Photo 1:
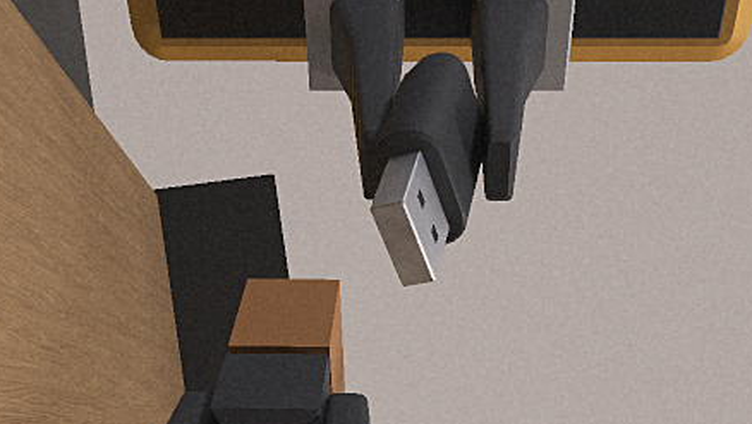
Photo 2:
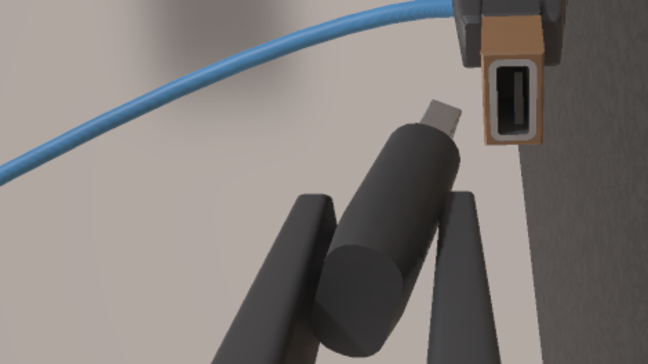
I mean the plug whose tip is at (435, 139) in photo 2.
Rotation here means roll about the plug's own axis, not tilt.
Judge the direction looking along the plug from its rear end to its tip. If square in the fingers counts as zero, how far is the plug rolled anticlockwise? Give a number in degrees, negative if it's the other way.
-20
